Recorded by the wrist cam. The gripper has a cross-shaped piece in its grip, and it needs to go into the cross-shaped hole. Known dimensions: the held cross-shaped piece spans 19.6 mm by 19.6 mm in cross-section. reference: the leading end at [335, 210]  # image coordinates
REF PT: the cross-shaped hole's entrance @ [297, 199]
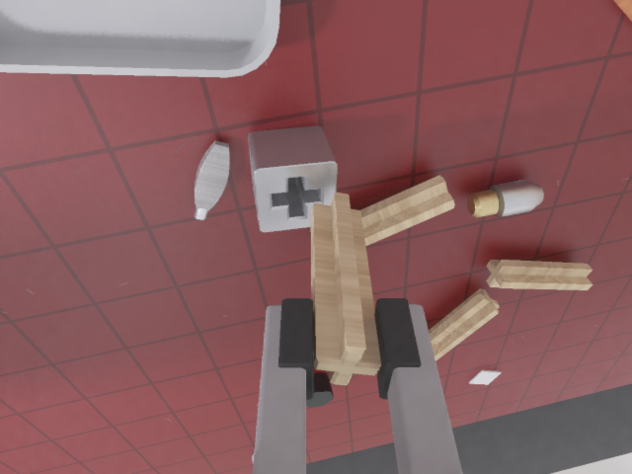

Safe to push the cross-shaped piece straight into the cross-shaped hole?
No. Swing the cross-shaped piece's back end 10 deg right and 3 deg to the far side, pivoting on its leading end. Roll it 12 deg counterclockwise, as seen from its back end. Shift the cross-shaped piece 14 mm left and 4 mm to the near side. Then push it straight in.
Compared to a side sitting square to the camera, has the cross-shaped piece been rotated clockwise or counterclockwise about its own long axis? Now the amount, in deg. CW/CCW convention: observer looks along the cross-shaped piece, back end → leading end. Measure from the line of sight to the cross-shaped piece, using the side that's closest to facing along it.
17 deg clockwise
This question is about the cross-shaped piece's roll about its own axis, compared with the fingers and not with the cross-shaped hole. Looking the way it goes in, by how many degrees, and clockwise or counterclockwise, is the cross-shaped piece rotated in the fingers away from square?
It's rotated 12° clockwise away from square.
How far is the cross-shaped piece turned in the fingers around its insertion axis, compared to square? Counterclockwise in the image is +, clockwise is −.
-12°
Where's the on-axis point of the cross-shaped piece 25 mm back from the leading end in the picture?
[338, 253]
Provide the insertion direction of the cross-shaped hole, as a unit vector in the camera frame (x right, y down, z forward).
[-0.19, -0.67, 0.72]
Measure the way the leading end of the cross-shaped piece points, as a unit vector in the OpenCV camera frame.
[-0.01, -0.67, 0.74]
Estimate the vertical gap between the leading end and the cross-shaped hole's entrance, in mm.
10
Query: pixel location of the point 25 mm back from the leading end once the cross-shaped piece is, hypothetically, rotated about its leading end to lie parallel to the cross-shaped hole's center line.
[350, 253]
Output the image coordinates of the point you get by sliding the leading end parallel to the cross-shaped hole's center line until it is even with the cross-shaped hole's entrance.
[330, 196]
